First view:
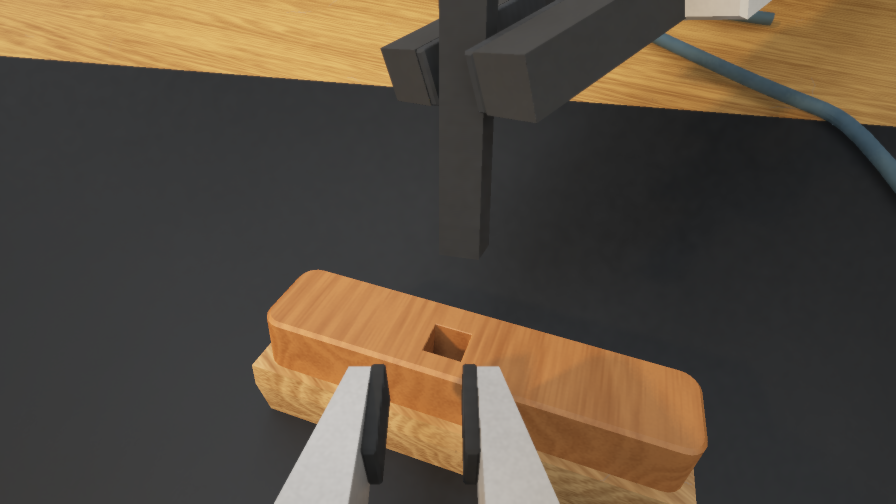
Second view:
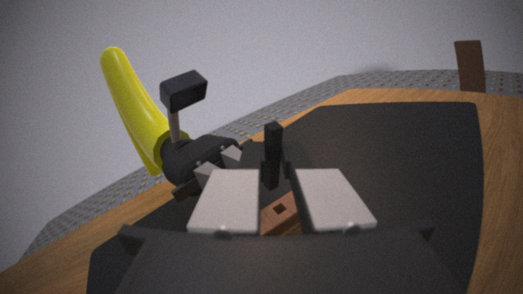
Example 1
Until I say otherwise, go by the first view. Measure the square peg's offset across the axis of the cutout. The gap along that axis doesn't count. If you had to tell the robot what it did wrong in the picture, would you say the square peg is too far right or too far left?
I'd say it's too far right.

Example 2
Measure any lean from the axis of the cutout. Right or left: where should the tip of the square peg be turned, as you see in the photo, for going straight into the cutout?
left

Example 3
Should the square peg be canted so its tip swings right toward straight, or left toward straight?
Left

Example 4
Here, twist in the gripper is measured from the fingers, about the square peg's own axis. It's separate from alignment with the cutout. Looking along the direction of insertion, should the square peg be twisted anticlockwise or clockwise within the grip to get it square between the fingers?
clockwise

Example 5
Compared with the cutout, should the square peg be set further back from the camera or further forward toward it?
Further back

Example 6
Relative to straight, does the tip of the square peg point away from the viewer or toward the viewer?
toward

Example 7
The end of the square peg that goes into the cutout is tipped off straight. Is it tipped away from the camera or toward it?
toward
